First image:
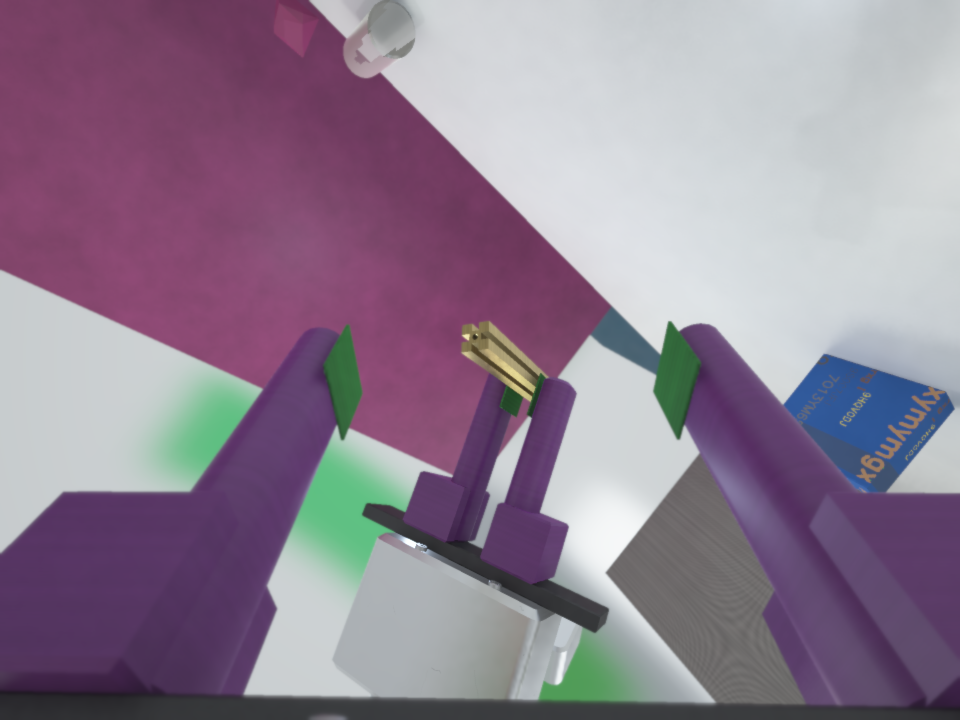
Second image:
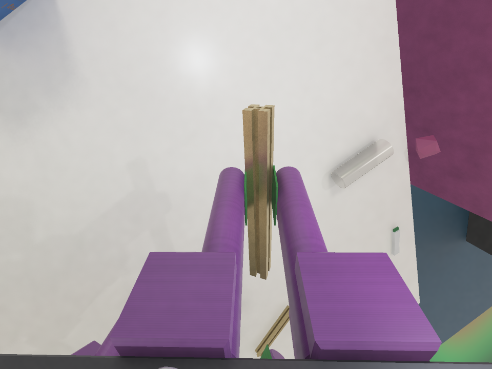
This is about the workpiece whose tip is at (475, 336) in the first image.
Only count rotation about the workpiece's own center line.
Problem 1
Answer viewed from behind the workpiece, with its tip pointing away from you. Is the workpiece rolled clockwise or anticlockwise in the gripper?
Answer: clockwise
